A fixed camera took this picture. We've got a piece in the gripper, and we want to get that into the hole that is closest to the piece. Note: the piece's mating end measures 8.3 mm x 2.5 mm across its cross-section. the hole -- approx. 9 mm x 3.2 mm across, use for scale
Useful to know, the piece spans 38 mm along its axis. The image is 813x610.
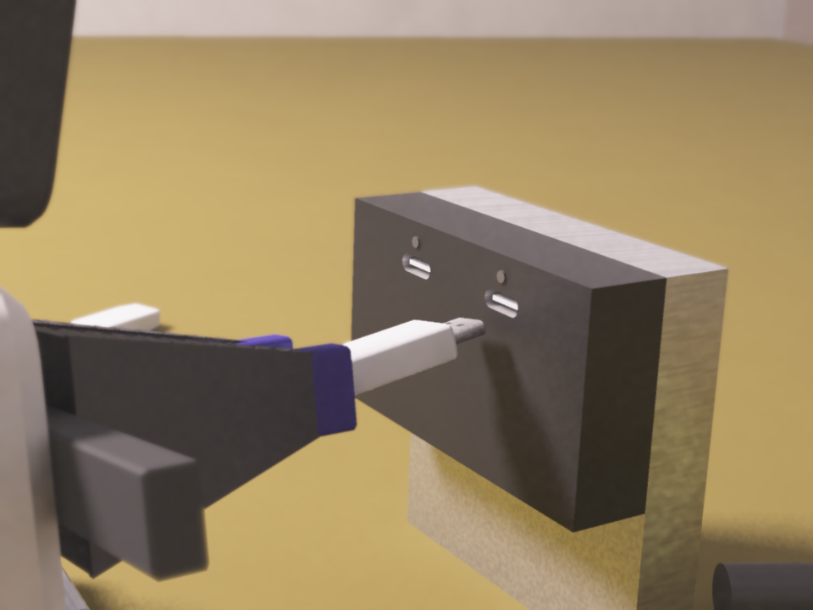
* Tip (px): [472, 325]
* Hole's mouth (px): [501, 302]
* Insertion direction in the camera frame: [0.85, -0.12, 0.52]
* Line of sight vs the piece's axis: 60 degrees
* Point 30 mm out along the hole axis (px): [338, 326]
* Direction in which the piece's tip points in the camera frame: [0.84, -0.28, 0.47]
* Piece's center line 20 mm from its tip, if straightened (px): [366, 342]
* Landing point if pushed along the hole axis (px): [487, 323]
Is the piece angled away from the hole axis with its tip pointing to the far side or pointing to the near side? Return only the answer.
Near side
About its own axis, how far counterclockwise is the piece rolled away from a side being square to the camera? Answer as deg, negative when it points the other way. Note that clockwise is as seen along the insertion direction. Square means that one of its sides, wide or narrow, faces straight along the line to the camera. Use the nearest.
-14
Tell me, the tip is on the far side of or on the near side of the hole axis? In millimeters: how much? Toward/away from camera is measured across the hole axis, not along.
Far side, 4.7 mm
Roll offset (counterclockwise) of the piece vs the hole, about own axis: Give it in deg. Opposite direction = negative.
12
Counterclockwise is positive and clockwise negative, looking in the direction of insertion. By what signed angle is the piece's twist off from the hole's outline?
+12°
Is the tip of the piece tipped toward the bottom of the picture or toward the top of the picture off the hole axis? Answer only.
Up
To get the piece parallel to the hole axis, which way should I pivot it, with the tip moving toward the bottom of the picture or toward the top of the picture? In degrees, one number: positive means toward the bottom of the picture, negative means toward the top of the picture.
9
